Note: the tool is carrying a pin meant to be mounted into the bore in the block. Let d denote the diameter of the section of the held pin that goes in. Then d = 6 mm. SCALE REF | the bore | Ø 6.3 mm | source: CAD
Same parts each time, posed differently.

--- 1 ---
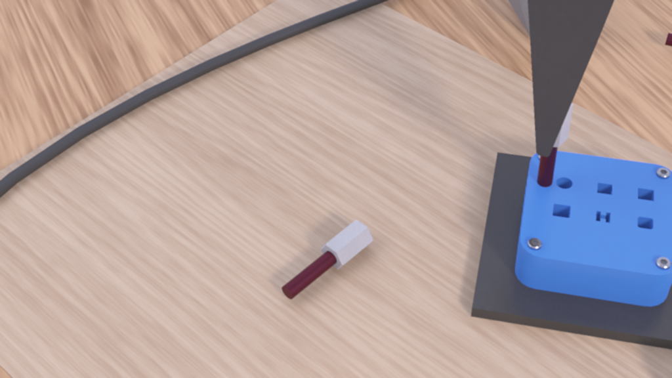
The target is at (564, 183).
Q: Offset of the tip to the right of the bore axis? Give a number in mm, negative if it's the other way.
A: -7.4
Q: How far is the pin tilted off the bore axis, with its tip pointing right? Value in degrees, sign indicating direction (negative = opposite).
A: 1
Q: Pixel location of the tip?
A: (544, 181)

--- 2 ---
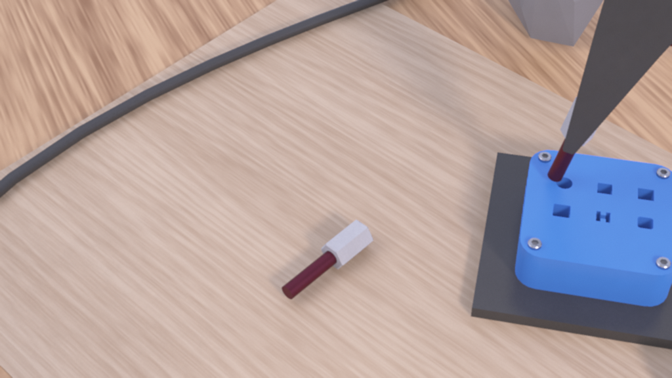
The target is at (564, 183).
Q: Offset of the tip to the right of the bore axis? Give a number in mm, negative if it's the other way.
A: -4.0
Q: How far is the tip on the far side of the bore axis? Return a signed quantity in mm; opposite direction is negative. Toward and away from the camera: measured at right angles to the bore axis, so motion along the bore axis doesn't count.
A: 0.4
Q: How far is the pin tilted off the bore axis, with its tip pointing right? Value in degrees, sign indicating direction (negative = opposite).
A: -11
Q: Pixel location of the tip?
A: (554, 176)

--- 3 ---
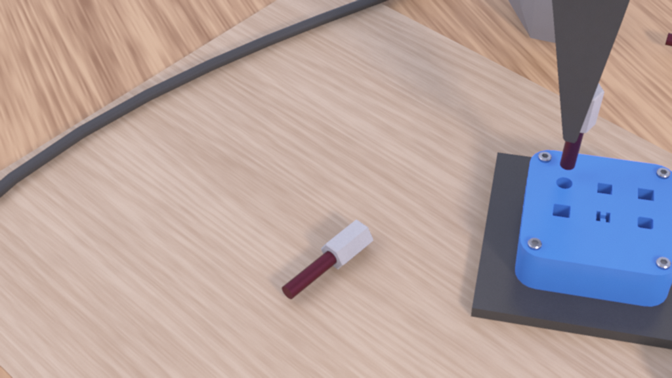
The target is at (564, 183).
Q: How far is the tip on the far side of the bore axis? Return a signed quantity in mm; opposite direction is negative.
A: 3.8
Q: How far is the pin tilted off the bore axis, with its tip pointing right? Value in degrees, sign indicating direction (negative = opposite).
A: -2
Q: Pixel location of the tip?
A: (567, 164)

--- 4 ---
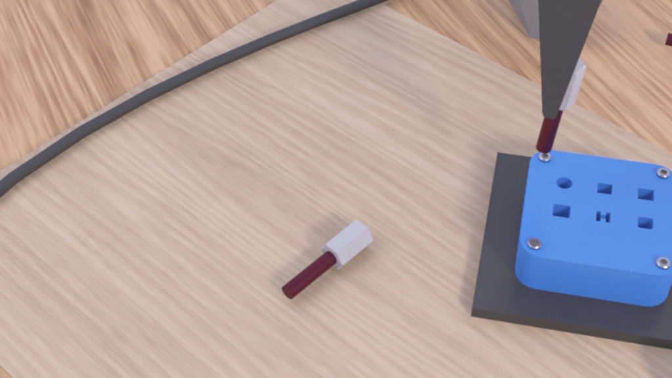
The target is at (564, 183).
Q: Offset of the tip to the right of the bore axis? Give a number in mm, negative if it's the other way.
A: -10.0
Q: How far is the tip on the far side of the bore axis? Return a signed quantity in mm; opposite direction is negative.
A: -3.4
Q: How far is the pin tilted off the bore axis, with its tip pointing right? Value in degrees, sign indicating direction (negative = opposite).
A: -5
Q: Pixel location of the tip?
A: (543, 147)
